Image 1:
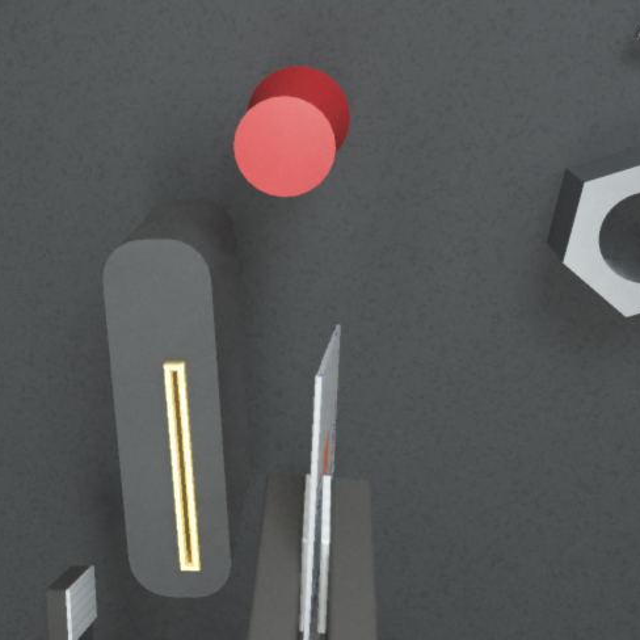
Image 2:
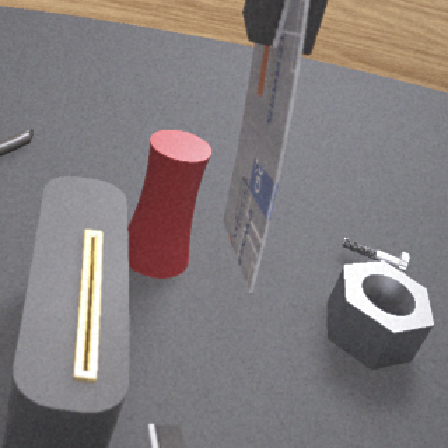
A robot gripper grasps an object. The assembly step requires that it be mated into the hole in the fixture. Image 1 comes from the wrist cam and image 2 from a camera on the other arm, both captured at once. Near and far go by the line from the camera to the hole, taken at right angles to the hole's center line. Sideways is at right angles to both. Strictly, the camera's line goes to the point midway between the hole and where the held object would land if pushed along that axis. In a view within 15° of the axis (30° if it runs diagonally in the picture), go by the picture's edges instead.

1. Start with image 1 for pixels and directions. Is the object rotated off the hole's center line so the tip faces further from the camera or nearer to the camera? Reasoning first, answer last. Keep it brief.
If it were straight, the object would be seen about 28° from end-on
It's seen about 12° from end-on
Its back end leans 28 - 12 = 16° nearer to the camera, so its tip points further from the camera
Final answer: Further
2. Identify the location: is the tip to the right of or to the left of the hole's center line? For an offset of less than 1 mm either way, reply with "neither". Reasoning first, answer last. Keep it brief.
Tip at (333, 438), hole at (181, 470)
Gap along the axis ≈ 9.6 mm
Pushed straight in, it lands at (334, 419)
Its miss has a component of 138.1 px to the right
Scale that way ≈ 3.94 px/mm
Offset = 138.1 / 3.94 = 35.1 mm
Final answer: Right
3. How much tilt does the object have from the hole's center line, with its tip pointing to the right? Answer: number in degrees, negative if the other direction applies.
4
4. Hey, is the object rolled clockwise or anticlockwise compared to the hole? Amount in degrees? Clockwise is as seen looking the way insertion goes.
5° clockwise
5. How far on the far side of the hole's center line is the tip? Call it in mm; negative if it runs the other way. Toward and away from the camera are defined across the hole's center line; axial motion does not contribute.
-23.9
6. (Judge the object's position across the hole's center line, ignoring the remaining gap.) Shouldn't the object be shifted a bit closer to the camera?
No
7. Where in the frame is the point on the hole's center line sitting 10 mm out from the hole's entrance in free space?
(174, 491)
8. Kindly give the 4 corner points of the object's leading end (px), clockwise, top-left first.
(336, 330), (340, 330), (330, 548), (326, 548)
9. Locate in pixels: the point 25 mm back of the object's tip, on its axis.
(328, 464)
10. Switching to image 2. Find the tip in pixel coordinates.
(235, 252)
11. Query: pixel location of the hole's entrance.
(90, 294)
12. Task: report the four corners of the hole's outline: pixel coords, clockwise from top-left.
(91, 236), (95, 236), (88, 367), (83, 366)
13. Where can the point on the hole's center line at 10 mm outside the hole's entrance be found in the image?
(96, 265)
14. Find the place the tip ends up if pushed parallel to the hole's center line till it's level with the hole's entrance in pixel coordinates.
(226, 278)
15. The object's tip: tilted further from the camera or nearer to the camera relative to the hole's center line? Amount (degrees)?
15° nearer
